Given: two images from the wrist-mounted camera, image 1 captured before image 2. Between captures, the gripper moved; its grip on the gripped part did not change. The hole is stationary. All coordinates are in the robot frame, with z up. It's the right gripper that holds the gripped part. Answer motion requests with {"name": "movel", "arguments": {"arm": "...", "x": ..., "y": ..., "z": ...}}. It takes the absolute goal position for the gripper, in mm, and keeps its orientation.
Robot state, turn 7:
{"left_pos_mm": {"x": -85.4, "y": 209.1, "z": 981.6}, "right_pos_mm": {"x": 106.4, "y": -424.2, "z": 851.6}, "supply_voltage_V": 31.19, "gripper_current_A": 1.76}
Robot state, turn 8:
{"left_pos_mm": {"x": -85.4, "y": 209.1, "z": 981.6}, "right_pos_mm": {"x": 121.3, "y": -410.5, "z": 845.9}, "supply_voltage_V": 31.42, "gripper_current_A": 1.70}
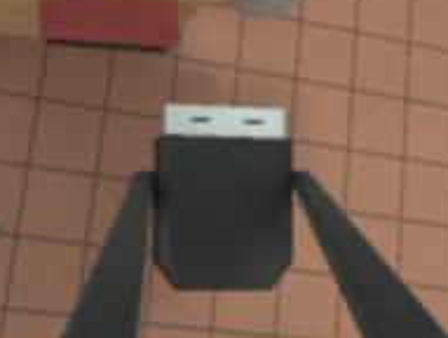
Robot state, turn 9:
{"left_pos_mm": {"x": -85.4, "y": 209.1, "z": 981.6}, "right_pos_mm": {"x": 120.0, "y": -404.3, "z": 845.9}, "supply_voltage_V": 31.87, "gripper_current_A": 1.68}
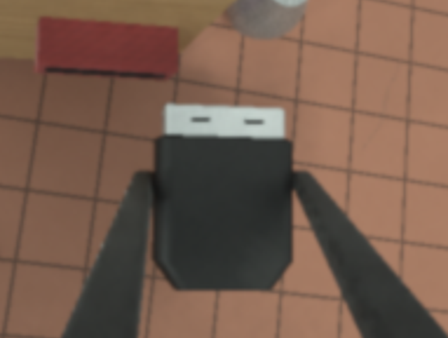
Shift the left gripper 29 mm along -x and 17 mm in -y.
{"name": "movel", "arguments": {"arm": "left", "x": -114.4, "y": 192.1, "z": 981.6}}
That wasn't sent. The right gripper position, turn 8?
{"x": 121.3, "y": -410.5, "z": 845.9}
